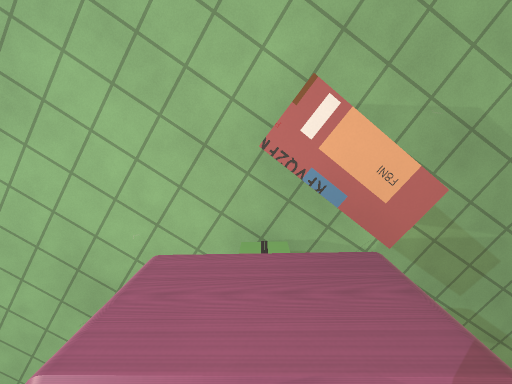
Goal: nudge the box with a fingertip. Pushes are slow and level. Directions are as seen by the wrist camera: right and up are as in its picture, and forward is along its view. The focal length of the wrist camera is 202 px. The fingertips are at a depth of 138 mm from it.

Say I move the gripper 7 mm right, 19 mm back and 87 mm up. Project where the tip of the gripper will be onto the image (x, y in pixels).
[278, 112]

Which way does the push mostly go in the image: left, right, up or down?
up

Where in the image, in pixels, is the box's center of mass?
[334, 163]

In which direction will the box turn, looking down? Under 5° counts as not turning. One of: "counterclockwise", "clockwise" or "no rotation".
clockwise
